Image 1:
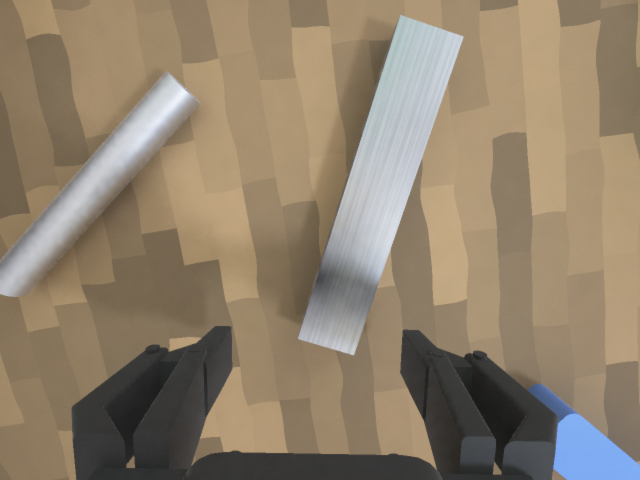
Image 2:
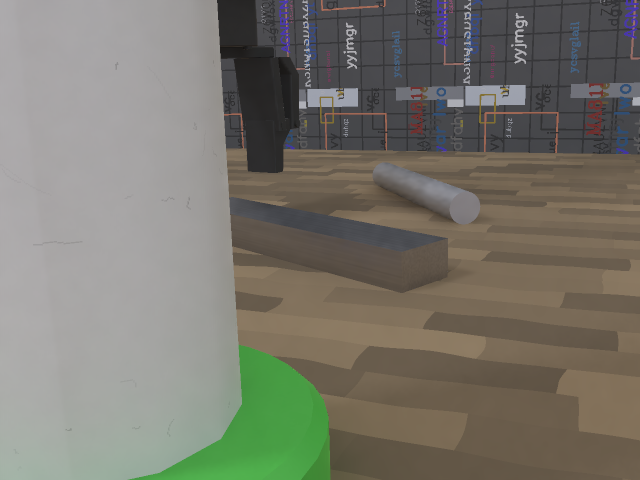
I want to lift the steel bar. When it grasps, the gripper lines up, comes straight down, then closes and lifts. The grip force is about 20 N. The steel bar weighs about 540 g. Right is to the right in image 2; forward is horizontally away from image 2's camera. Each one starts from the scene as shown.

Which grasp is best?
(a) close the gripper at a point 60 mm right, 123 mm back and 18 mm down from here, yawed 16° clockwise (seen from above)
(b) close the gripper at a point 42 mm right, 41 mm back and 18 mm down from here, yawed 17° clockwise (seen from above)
(b)
